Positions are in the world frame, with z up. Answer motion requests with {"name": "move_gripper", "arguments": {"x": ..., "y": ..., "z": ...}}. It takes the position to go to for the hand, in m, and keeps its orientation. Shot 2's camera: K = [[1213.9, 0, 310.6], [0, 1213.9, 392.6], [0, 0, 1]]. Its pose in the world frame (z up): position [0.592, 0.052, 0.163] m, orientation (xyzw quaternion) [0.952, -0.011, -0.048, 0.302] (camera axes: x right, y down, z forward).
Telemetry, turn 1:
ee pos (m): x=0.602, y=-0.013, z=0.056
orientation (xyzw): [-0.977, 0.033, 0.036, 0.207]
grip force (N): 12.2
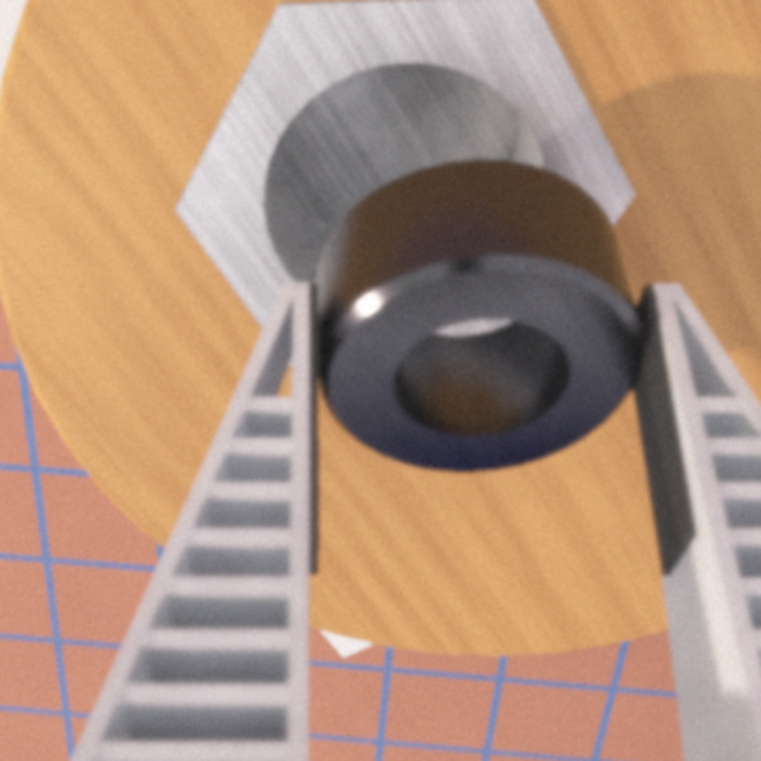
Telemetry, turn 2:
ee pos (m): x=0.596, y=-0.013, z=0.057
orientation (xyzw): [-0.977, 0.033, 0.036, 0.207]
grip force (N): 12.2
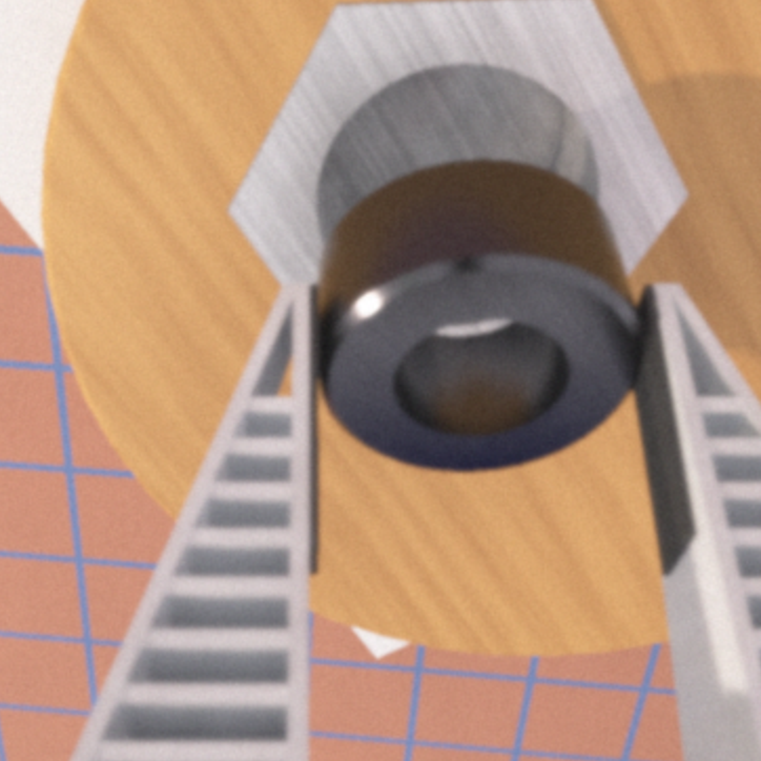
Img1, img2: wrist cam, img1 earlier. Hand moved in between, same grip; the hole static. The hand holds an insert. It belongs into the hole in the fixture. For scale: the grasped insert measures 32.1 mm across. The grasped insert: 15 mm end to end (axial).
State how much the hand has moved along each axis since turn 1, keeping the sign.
x=-0.006, y=0.000, z=0.001
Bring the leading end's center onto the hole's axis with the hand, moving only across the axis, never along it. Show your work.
Now at x=0.596, y=-0.013, z=0.057
Move by x=0.000, y=0.003, z=0.000
x: 0.596 + 0.000 = 0.596
y: -0.013 + 0.003 = -0.010
z: 0.057 + 0.000 = 0.057
=> {"name": "move_gripper", "arguments": {"x": 0.596, "y": -0.010, "z": 0.057}}
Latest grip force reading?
12.2 N
